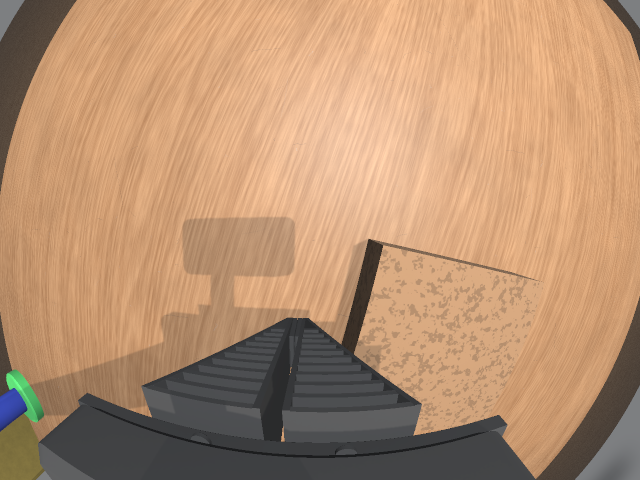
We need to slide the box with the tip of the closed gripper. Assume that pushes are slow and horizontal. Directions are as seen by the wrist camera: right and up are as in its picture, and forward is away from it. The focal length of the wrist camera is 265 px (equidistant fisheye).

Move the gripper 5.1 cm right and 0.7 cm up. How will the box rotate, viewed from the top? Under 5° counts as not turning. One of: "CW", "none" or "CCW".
CW

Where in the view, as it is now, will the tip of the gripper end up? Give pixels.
[388, 318]

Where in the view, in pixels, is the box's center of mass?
[437, 347]
